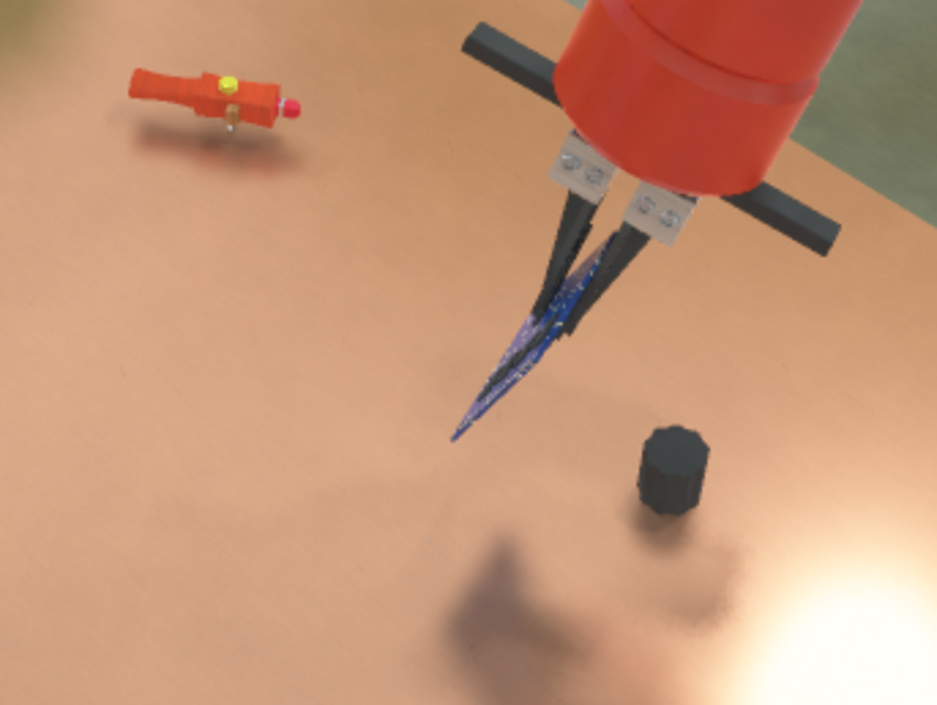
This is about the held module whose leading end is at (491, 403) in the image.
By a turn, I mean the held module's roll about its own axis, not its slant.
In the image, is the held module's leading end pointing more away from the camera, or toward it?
Toward
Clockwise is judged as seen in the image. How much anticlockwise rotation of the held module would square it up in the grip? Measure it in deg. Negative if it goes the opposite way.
11
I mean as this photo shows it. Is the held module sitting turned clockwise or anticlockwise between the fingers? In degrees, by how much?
Clockwise, 11°
